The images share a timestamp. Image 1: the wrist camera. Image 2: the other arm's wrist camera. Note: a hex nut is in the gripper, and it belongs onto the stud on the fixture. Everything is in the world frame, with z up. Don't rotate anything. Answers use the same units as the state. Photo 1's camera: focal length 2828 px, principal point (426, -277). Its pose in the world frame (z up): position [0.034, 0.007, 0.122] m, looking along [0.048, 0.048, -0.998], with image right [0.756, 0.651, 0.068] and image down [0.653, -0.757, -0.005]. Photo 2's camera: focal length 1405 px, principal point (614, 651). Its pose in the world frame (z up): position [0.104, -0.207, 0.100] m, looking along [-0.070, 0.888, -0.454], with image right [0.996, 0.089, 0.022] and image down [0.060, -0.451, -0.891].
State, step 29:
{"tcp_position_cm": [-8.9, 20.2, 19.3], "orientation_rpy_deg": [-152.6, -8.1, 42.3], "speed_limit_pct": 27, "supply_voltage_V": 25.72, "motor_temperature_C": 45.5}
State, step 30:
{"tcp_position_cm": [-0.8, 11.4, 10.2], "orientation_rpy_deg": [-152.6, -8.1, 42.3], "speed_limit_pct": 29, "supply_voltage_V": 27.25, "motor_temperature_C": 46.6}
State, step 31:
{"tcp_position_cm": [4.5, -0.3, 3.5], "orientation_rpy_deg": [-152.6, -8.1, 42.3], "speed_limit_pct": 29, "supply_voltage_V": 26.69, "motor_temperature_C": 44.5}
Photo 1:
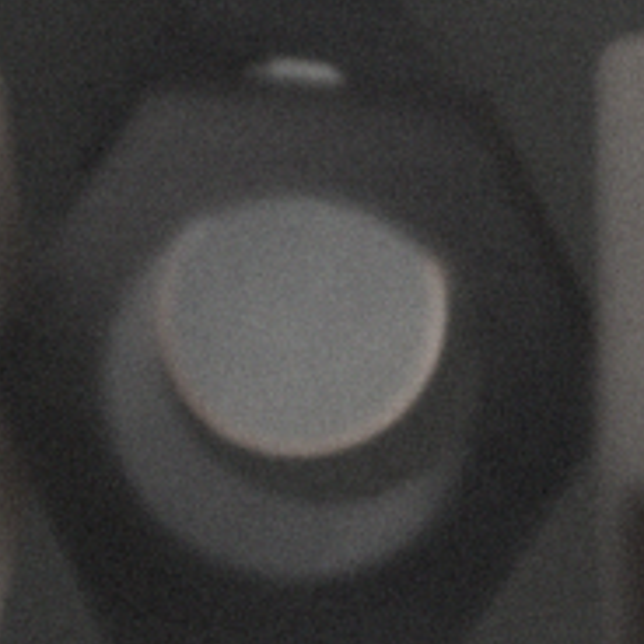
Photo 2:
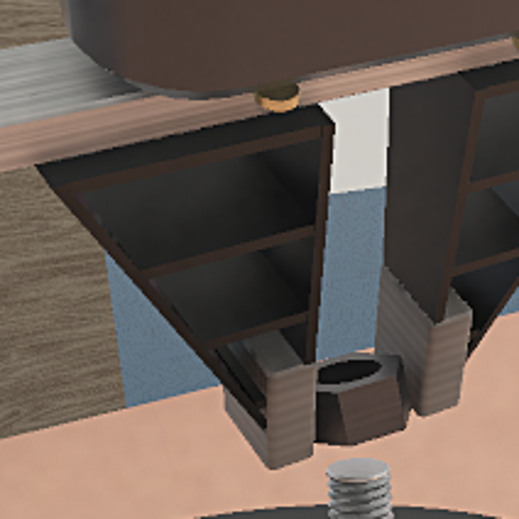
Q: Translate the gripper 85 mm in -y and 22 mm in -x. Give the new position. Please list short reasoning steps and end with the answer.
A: Now at [4.5, -0.3, 3.5]
Move by [-2.2, -8.5, 0.0]
x: 4.5 - 2.2 = 2.3
y: -0.3 - 8.5 = -8.8
z: 3.5 + 0.0 = 3.5
So: [2.3, -8.8, 3.5]
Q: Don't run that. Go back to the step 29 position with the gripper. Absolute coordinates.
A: [-8.9, 20.2, 19.3]
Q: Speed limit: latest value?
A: 29%
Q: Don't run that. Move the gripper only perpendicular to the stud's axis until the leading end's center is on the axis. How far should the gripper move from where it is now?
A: [0.0, -0.1, 0.0]
